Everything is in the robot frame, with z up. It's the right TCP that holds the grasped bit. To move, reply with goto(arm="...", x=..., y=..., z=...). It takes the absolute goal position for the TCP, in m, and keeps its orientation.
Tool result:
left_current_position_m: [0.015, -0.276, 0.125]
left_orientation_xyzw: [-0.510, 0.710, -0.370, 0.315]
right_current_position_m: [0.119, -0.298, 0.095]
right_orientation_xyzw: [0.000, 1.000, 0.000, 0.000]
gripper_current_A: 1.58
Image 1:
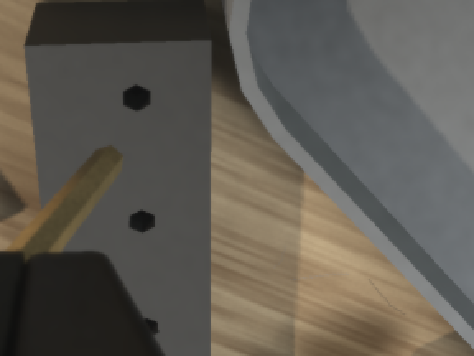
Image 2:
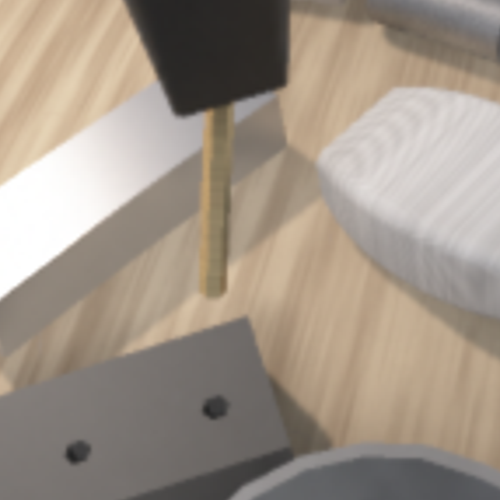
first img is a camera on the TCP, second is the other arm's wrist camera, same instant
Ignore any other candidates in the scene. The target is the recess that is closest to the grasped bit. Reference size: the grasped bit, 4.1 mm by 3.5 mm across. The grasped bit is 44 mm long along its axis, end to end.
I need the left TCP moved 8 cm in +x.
goto(arm="left", x=0.095, y=-0.276, z=0.125)
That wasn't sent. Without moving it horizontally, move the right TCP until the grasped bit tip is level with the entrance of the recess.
goto(arm="right", x=0.119, y=-0.298, z=0.072)
